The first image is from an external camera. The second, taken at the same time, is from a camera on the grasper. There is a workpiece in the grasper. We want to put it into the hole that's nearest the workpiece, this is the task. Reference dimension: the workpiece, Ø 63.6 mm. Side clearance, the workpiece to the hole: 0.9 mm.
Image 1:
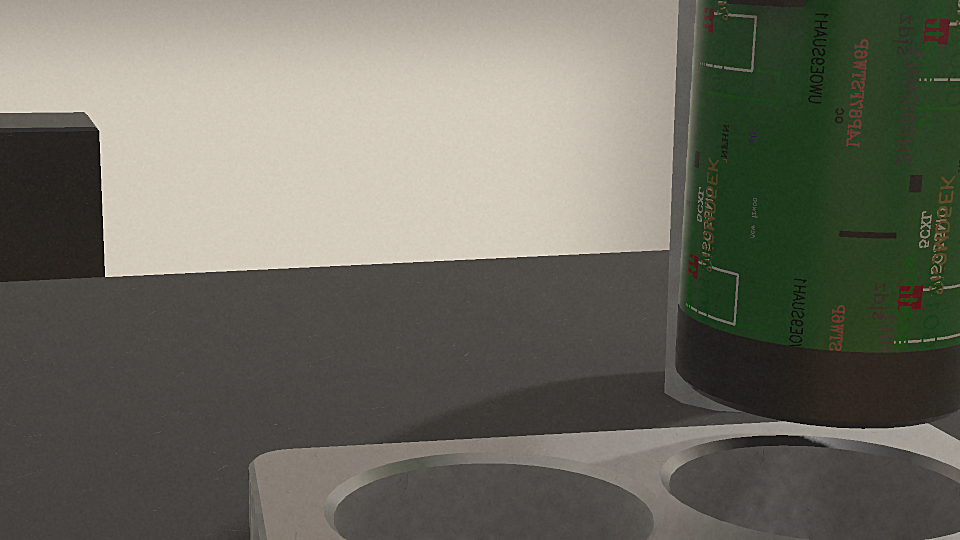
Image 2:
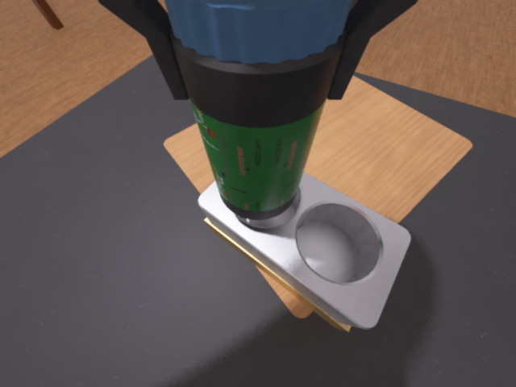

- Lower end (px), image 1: (820, 382)
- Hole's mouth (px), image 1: (821, 483)
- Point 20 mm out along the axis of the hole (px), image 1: (827, 393)
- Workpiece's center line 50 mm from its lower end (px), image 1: (840, 155)
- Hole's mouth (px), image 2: (265, 192)
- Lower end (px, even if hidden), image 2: (257, 185)
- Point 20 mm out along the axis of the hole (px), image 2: (265, 180)
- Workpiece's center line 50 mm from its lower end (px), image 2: (257, 140)
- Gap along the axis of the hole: 20 mm
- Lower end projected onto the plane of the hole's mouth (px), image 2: (258, 196)
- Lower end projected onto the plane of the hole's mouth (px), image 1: (815, 471)
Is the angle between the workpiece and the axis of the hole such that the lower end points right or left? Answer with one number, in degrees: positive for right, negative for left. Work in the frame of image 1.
-2
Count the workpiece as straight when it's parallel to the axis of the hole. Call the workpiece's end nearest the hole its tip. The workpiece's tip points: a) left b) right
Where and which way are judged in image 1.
a
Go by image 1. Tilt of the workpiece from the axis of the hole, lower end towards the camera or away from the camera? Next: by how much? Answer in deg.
Away, 2 degrees
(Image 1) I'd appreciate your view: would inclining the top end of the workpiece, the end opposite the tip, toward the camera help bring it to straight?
No
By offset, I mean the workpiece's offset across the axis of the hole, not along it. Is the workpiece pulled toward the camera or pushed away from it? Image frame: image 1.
pushed
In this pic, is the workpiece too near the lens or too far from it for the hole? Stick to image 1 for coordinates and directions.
Too far
